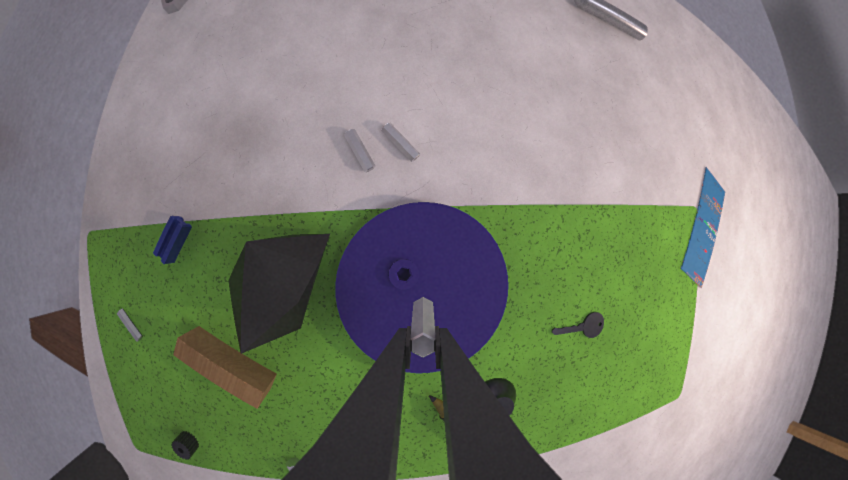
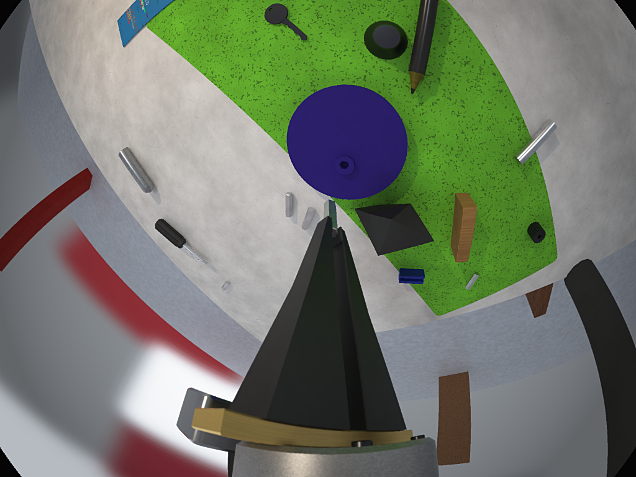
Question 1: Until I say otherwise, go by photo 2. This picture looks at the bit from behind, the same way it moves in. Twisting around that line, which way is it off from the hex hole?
Clockwise.
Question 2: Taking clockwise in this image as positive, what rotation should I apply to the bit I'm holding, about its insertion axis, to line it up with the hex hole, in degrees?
-16.6°
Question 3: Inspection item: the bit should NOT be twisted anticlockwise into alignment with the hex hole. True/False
False
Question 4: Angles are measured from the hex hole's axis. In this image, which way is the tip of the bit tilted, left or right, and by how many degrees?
Left, 11.2 degrees
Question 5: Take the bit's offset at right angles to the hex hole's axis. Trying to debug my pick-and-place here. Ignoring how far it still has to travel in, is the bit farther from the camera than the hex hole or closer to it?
Closer
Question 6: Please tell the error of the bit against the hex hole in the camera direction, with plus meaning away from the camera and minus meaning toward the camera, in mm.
-2.9 mm
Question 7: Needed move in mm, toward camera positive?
-2.9 mm
